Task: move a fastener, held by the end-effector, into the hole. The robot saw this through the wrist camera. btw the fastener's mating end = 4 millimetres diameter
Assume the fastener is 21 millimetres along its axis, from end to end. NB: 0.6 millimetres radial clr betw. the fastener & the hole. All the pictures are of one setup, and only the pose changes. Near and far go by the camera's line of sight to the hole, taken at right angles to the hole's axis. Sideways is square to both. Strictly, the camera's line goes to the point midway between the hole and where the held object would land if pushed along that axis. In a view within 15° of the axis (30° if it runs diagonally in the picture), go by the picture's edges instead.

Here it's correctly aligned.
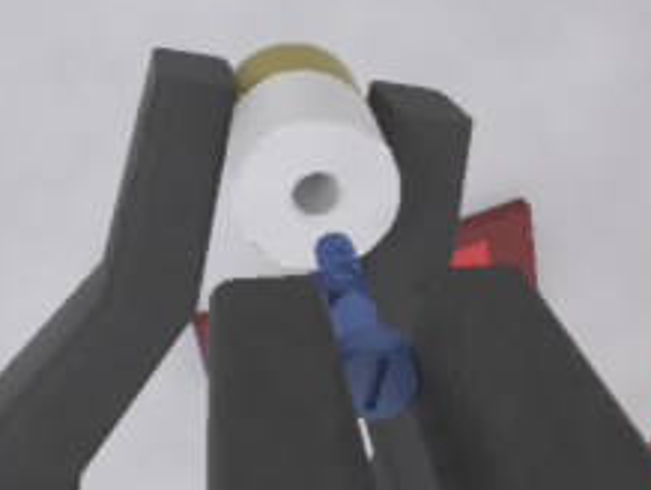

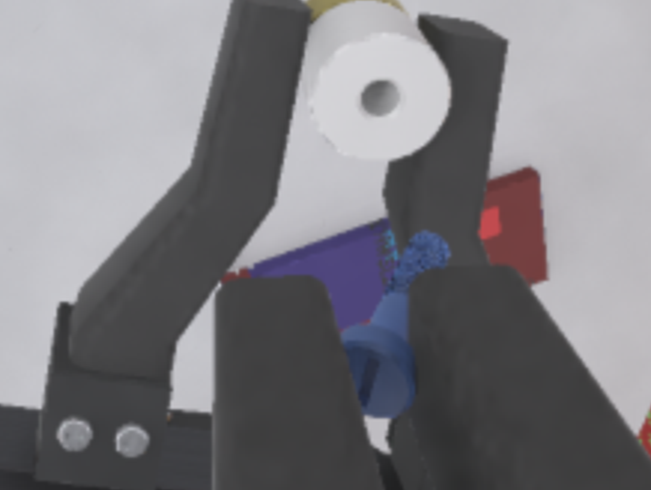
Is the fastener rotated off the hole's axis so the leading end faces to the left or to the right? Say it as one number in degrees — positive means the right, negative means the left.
+26
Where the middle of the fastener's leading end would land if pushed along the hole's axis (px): (355, 90)
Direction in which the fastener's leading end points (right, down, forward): [0.44, -0.35, 0.83]

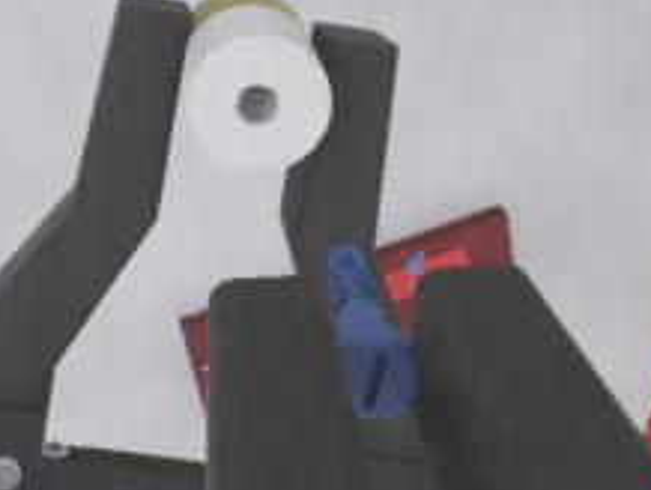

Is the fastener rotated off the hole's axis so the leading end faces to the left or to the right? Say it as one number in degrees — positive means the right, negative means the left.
+3

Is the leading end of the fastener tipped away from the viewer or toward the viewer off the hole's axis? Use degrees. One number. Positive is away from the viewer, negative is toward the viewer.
+3
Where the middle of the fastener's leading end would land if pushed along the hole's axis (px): (303, 141)
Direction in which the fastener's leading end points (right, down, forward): [0.05, -0.25, 0.97]

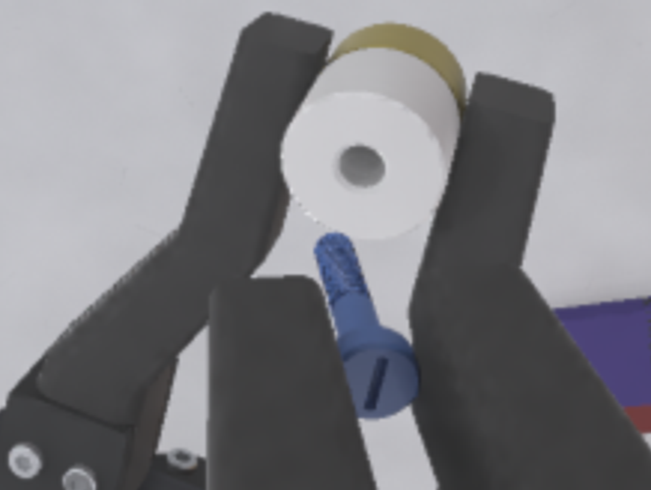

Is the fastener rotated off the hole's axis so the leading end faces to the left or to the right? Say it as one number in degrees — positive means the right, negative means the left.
-20

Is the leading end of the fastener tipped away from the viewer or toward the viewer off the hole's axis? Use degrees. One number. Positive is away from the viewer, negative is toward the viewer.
+7
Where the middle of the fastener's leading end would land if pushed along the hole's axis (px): (361, 180)
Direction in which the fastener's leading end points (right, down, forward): [-0.02, -0.33, 0.95]

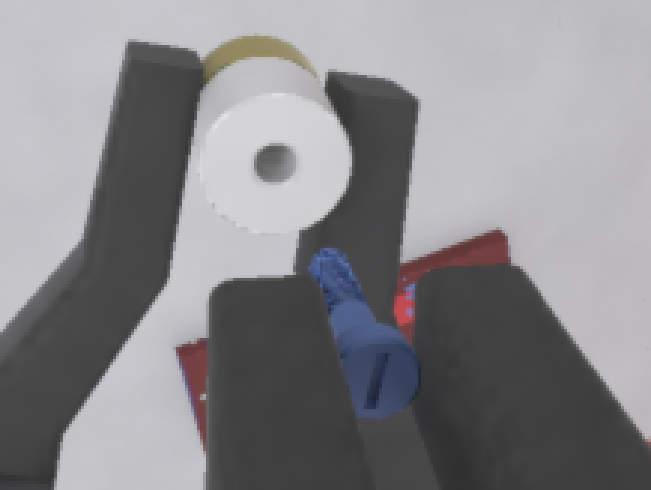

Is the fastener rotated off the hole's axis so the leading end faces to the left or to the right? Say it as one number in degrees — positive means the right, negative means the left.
-2

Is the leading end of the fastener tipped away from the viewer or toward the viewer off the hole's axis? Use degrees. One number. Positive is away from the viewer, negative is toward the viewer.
+3
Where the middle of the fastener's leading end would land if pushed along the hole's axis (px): (295, 172)
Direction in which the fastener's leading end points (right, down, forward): [-0.04, -0.22, 0.97]
